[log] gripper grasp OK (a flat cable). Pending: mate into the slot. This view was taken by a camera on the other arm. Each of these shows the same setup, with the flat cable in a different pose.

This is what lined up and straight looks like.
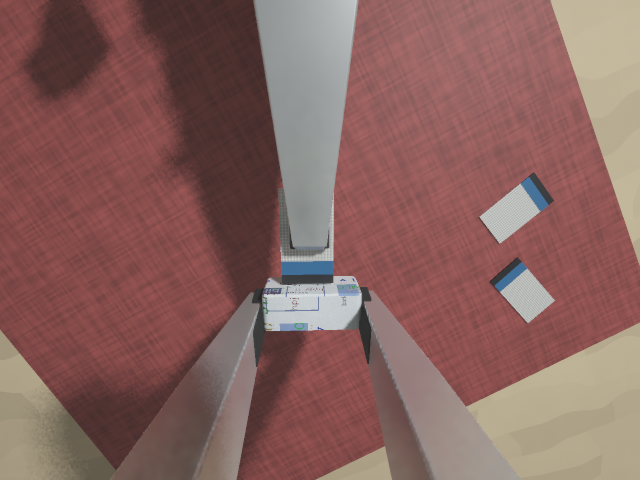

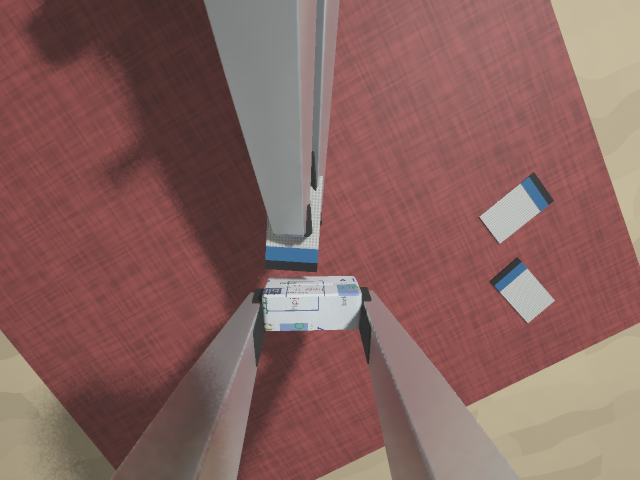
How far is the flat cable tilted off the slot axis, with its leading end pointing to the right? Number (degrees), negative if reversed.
-4
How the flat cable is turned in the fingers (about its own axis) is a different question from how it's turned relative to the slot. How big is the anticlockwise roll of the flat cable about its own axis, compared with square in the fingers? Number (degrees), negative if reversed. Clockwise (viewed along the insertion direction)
18
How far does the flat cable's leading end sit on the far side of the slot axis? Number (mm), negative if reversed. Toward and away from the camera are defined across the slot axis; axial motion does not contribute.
0.6
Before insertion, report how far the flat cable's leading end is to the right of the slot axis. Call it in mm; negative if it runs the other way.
-7.1
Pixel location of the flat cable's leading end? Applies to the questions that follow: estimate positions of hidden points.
(291, 270)
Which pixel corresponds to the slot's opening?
(307, 284)
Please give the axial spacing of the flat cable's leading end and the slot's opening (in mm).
6.6 mm

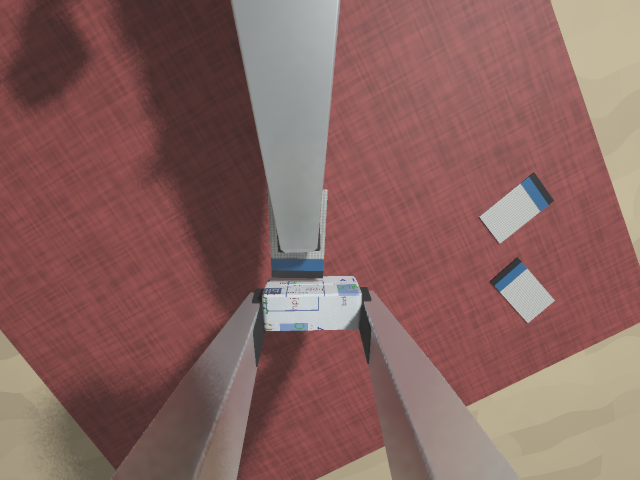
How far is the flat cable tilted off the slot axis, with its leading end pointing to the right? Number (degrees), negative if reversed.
-2
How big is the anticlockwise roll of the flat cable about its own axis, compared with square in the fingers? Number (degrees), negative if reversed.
0
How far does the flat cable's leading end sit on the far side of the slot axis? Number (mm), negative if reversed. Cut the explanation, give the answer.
2.1
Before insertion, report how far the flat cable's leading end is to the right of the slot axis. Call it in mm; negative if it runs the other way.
-4.5
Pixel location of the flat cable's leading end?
(297, 277)
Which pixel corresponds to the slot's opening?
(307, 284)
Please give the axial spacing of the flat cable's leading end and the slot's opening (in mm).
2.8 mm

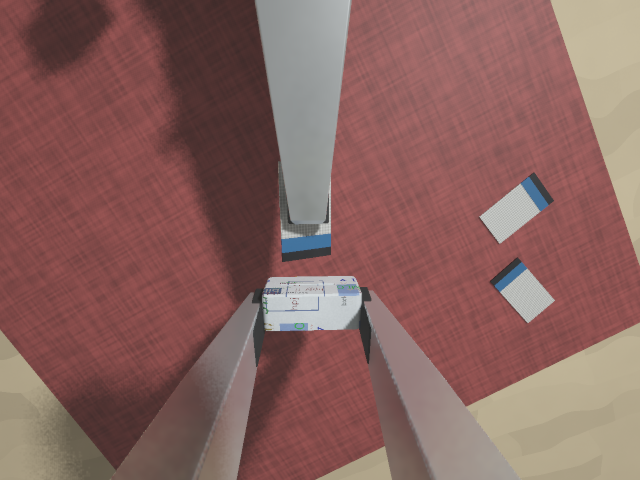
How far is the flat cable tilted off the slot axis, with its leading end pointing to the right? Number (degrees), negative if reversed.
0
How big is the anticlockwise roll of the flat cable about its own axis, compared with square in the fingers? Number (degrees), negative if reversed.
24
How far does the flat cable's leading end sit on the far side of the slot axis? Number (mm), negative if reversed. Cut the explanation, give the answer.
2.1
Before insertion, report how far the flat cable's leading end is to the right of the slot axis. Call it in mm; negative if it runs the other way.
-0.1
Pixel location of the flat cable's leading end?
(307, 258)
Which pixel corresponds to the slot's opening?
(307, 284)
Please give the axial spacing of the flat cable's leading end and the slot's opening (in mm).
11.5 mm

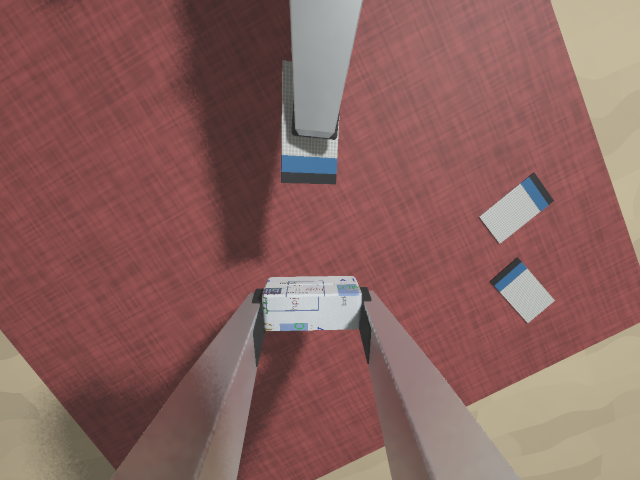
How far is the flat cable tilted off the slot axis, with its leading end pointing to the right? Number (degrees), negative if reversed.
-3
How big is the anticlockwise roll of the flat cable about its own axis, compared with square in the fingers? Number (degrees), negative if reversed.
21
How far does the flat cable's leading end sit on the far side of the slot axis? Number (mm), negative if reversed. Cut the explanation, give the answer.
-5.2
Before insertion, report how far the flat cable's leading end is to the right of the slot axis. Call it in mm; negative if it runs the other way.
1.3
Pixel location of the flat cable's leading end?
(309, 183)
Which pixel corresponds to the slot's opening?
(307, 284)
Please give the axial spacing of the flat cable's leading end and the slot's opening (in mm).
43.8 mm

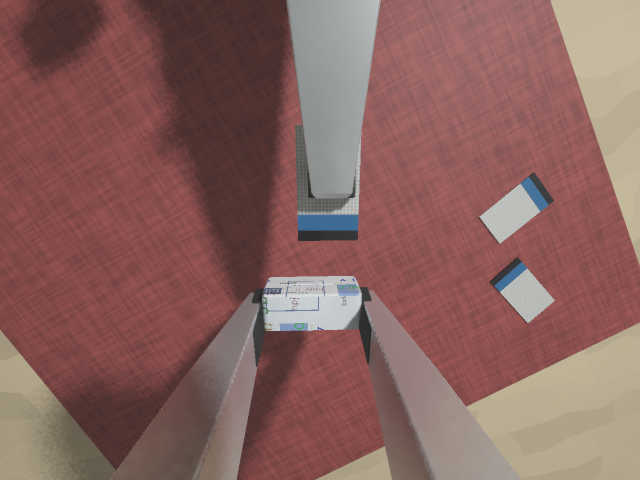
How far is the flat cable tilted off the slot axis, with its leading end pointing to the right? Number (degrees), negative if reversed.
0
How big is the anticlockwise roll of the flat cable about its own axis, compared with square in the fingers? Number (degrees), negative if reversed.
0
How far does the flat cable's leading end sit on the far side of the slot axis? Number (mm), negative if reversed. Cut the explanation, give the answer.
-12.9
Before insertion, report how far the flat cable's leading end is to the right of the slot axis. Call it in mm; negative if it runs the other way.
8.3
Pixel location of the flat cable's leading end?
(327, 240)
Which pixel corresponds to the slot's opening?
(307, 284)
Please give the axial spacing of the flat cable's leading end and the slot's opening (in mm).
23.1 mm

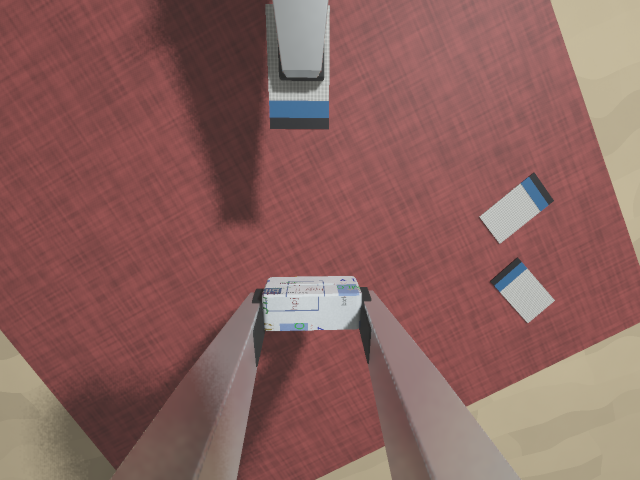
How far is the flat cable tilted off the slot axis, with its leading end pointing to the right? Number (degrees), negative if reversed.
0
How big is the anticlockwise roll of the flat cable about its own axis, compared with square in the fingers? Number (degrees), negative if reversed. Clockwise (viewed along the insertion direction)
0
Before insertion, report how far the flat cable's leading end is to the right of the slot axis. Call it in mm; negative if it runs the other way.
-2.1
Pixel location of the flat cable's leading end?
(299, 129)
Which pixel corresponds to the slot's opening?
(307, 284)
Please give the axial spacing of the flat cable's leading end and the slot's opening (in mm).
64.1 mm

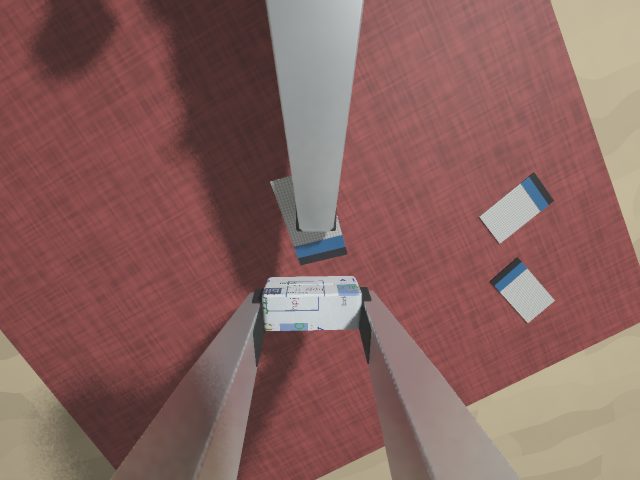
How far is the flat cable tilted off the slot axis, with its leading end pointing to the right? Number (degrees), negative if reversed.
16
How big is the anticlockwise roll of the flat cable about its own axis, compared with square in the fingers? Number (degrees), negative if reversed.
-7
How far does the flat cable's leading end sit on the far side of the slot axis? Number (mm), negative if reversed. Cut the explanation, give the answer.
9.1
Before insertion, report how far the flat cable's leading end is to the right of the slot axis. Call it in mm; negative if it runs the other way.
7.3
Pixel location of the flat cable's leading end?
(323, 259)
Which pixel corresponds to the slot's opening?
(307, 284)
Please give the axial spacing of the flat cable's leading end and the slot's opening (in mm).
8.7 mm
